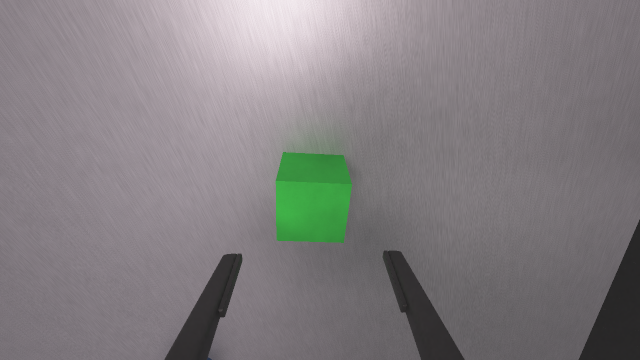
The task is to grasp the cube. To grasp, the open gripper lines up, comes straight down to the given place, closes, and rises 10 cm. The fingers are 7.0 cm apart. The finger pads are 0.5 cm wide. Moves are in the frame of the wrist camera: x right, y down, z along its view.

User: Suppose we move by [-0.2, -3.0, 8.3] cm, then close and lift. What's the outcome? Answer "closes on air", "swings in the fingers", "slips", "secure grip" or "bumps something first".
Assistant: secure grip
